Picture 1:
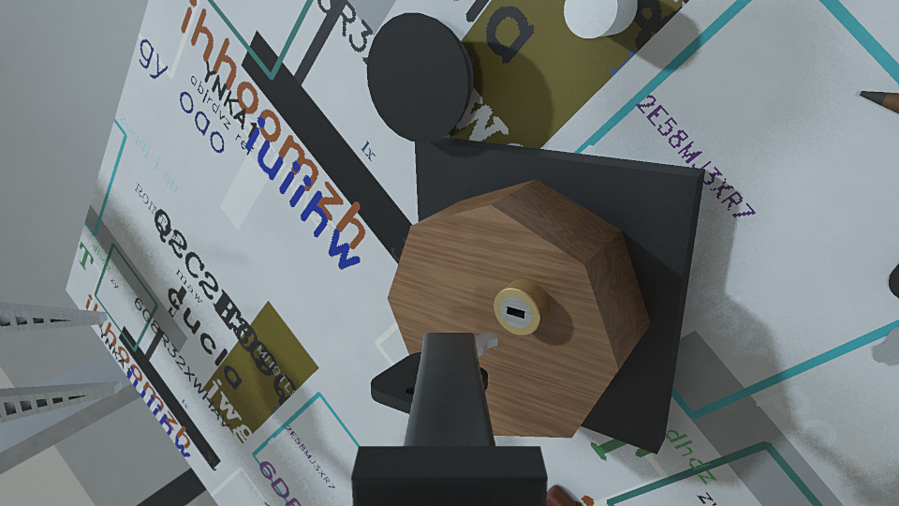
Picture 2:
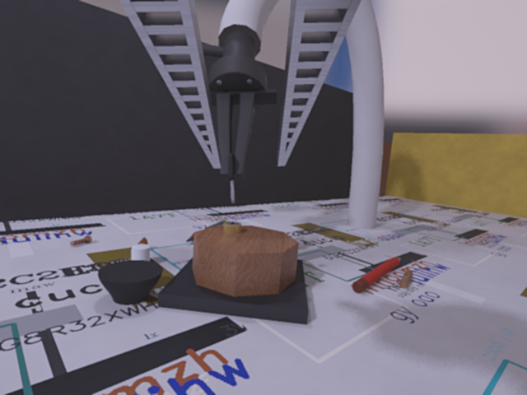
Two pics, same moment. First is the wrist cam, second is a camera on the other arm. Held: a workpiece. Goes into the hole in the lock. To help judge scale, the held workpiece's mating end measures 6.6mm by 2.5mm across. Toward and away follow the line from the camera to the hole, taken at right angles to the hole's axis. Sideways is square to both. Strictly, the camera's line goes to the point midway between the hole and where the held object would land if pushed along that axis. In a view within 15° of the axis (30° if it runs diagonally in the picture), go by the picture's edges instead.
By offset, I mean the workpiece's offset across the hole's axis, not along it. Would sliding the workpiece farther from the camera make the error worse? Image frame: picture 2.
Yes
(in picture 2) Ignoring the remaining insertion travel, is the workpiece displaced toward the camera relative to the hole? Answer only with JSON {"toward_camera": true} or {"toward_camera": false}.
{"toward_camera": false}
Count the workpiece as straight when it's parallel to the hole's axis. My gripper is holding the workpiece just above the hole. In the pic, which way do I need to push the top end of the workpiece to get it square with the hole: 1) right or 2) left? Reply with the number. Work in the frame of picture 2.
1
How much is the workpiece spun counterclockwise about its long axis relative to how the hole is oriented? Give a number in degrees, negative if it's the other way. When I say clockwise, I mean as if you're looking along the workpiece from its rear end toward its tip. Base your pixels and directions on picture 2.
2
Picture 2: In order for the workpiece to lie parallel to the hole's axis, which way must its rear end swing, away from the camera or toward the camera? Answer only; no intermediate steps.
toward
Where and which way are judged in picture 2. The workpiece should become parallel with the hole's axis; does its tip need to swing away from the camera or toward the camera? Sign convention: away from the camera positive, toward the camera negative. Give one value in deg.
2
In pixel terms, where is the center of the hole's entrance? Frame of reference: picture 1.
(515, 312)
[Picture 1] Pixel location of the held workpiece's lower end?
(493, 336)
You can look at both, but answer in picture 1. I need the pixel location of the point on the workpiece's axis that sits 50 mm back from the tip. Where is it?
(403, 404)
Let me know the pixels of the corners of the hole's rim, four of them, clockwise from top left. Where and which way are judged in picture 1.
(506, 306), (524, 311), (524, 318), (506, 313)
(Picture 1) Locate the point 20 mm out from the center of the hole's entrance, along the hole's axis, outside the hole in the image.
(487, 337)
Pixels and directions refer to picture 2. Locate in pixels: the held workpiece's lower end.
(232, 203)
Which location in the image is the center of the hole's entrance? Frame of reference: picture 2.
(232, 223)
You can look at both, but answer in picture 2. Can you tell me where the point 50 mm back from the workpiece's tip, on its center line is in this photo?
(231, 154)
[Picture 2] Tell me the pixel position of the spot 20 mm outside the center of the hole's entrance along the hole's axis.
(234, 204)
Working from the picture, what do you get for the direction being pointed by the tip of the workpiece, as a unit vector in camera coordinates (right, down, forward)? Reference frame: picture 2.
[0.02, 0.99, 0.12]
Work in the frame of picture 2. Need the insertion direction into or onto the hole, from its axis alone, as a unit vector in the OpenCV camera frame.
[-0.08, 0.99, 0.14]
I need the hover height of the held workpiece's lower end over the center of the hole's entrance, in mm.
21.0 mm
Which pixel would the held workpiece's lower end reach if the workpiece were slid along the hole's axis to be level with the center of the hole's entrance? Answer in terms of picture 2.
(231, 222)
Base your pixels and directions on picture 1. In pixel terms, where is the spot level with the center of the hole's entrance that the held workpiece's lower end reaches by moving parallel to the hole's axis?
(522, 310)
